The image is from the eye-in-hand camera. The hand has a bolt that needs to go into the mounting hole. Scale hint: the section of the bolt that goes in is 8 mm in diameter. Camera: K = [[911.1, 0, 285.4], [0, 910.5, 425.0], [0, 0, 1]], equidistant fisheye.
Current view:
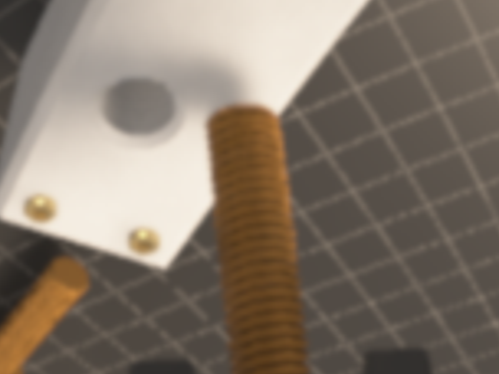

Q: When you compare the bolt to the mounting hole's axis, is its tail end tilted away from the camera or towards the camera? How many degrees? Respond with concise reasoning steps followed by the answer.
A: If it were straight, the bolt would be seen about 40° from end-on
It's seen about 60° from end-on
Its tail end leans 60 - 40 = 20° away from the camera, so its tip points towards the camera
So: away, 20 degrees

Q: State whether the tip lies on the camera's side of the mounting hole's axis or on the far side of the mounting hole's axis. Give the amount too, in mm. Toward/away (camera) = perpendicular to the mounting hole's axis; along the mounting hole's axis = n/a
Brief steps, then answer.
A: Tip at (241, 120), mounting hole at (137, 114)
Gap along the axis ≈ 4.3 mm
Pushed straight in, it lands at (240, 96)
Its miss has a component of 19.6 px towards the camera
Scale that way ≈ 6.98 px/mm
Offset = 19.6 / 6.98 = 2.8 mm
So: camera's side, 2.8 mm

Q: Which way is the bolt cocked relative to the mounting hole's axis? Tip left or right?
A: left

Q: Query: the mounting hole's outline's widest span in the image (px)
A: 76 px

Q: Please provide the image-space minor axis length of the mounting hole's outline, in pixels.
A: 58 px

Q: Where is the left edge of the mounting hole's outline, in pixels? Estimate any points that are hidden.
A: (99, 114)

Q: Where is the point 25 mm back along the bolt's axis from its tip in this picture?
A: (267, 343)

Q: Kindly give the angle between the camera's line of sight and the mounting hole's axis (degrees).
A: 39 degrees

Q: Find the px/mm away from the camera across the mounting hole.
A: 6.9

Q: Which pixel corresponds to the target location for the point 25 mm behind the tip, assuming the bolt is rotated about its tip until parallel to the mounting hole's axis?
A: (249, 302)
